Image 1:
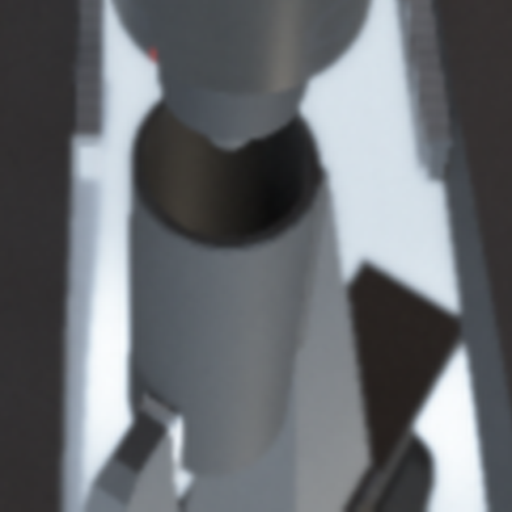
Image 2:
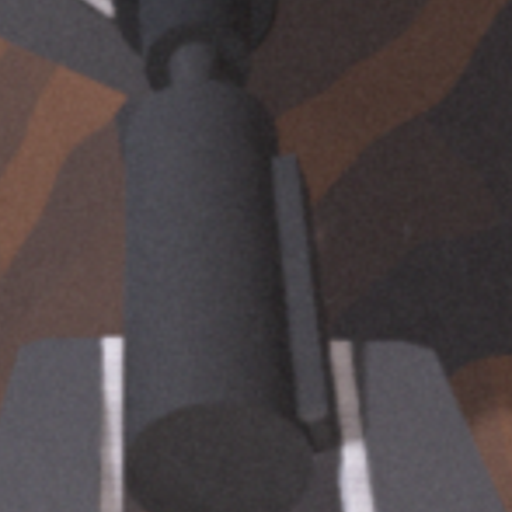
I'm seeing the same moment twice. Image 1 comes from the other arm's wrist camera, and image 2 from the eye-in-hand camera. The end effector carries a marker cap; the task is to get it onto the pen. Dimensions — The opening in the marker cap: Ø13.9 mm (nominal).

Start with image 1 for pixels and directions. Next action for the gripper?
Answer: It's lined up and straight, so guide it straight on.
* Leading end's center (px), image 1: (225, 159)
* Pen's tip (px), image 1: (228, 126)
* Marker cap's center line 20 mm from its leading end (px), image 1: (216, 270)
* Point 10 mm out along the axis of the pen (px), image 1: (223, 186)
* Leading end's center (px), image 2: (201, 140)
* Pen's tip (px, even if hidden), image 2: (200, 111)
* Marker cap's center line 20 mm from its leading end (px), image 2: (208, 264)
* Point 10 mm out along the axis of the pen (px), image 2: (203, 167)
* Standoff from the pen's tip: 5.4 mm
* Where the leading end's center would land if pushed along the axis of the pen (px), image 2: (200, 111)
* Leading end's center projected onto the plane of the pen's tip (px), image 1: (228, 126)

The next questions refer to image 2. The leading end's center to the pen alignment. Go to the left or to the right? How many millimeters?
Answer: 0.0 mm
